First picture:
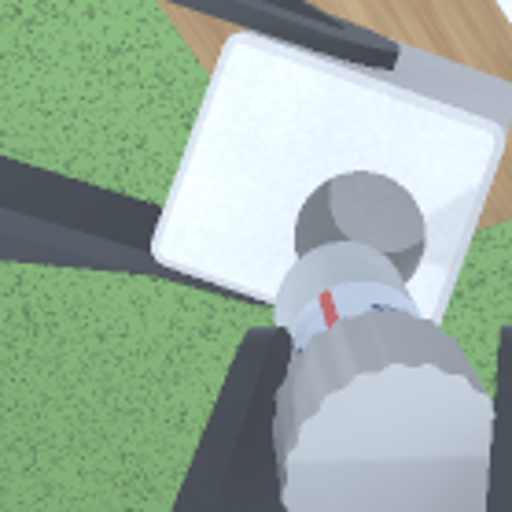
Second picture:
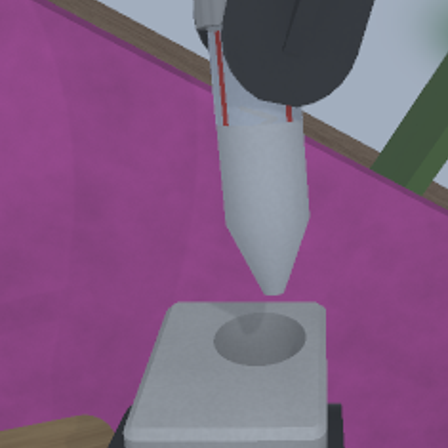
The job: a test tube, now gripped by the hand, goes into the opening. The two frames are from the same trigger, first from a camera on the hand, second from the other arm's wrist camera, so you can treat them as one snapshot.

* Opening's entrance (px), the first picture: (360, 237)
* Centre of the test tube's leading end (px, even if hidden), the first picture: (330, 276)
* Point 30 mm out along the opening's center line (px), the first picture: (318, 303)
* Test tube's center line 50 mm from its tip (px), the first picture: (384, 434)
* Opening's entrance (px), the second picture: (260, 337)
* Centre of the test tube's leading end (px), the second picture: (274, 292)
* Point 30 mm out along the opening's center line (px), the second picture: (253, 182)
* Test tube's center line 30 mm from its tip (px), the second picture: (259, 116)
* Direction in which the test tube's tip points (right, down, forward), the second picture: [0.06, 0.98, 0.18]
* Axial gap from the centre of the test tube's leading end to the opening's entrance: 10.1 mm
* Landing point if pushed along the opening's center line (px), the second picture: (275, 341)
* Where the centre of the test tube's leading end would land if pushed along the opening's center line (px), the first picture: (343, 255)

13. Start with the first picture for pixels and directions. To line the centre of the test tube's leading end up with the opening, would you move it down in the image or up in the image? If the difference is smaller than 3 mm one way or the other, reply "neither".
neither

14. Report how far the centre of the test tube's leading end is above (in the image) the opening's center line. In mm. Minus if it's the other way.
-2.2

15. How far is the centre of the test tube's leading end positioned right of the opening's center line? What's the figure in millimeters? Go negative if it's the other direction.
-2.0

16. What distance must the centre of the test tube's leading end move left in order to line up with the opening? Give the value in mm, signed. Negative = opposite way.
-2.0

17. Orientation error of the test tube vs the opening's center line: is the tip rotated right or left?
Left

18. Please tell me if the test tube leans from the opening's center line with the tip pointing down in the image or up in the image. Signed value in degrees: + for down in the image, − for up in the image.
-1

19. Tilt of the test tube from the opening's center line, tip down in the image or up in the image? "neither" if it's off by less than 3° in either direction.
neither
